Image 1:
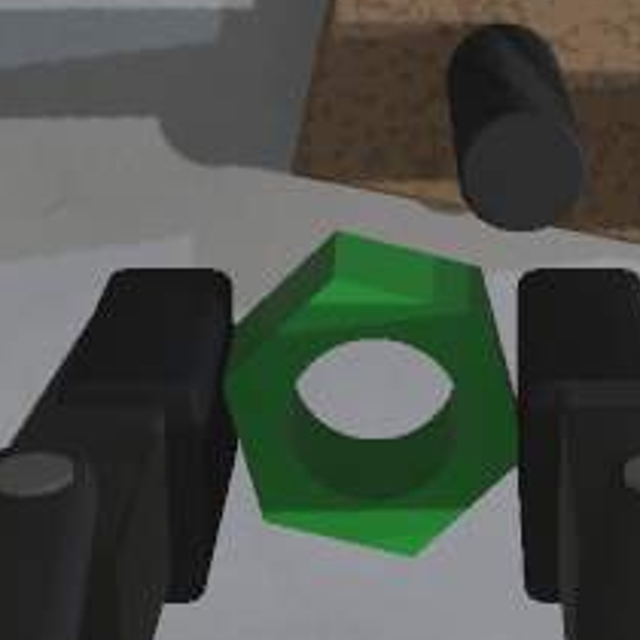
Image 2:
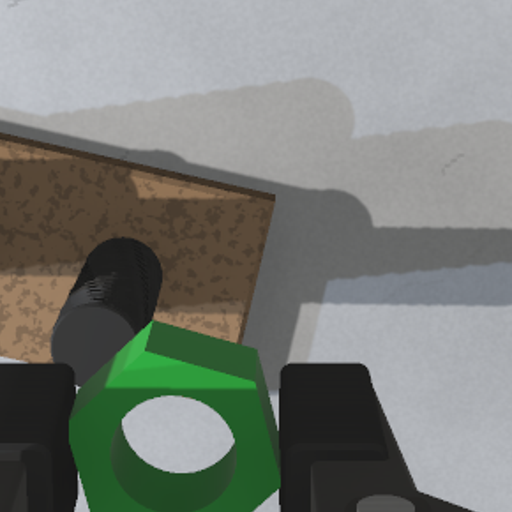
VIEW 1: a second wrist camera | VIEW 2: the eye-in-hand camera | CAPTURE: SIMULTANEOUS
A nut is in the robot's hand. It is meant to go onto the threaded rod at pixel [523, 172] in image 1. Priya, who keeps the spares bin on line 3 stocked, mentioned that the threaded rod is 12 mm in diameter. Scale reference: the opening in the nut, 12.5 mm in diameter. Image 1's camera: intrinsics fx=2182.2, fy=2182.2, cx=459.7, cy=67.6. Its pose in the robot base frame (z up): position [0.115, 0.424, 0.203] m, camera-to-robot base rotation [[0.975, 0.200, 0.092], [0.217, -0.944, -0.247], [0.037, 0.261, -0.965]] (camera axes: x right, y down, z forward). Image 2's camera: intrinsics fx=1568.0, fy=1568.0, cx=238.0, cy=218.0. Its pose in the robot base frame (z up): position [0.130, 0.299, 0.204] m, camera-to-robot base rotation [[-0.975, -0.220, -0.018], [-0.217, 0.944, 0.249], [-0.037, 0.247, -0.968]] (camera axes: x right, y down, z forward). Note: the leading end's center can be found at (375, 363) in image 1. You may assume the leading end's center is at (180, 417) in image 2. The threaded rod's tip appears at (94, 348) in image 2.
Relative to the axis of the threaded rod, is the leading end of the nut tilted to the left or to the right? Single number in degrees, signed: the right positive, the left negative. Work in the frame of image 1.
0
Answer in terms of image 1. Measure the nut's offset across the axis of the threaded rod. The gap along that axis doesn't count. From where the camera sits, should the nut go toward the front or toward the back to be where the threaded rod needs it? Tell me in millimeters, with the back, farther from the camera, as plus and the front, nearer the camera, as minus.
-3 mm
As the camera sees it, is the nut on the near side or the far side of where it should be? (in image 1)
the far side
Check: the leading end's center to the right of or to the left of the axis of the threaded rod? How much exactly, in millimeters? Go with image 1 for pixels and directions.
left, 14 mm
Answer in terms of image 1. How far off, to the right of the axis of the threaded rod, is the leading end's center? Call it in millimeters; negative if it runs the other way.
-14
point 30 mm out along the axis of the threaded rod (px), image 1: (548, 293)
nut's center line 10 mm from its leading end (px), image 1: (374, 419)
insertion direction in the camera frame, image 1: [-0.04, -0.26, 0.96]
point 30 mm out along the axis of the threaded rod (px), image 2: (59, 439)
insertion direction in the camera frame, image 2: [0.04, -0.25, 0.97]
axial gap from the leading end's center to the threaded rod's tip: 33 mm
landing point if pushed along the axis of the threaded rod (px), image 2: (200, 318)
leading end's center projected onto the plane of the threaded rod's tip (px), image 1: (375, 217)
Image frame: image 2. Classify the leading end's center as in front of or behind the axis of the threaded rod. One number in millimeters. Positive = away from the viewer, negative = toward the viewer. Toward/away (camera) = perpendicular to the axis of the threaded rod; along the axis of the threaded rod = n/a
-8
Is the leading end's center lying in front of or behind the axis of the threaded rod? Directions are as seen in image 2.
in front
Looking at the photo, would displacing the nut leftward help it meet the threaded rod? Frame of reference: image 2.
Yes
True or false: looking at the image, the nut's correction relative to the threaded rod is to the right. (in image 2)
False
